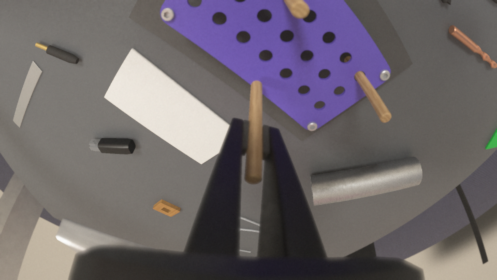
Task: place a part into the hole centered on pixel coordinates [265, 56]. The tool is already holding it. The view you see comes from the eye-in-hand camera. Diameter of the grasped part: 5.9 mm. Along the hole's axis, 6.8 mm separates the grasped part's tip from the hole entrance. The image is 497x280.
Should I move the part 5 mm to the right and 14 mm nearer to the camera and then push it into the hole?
Yes. It's already straight, so go ahead.

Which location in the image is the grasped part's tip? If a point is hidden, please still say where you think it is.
(256, 84)

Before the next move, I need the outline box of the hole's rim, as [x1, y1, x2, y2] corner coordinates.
[258, 49, 272, 62]

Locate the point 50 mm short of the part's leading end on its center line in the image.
(254, 156)

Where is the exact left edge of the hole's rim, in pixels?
(258, 56)

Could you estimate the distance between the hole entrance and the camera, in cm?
11.9 cm

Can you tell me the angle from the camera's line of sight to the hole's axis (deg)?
23.6°

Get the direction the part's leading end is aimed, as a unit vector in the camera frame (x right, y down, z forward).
[0.05, -0.72, 0.69]

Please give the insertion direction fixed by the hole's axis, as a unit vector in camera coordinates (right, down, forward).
[0.05, -0.72, 0.69]

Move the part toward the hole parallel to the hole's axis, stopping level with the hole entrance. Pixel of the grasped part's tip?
(256, 78)

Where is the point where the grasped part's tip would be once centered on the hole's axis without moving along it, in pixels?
(266, 61)

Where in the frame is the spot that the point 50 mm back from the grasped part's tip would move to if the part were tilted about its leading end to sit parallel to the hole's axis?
(254, 156)

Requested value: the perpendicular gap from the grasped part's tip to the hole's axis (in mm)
15 mm
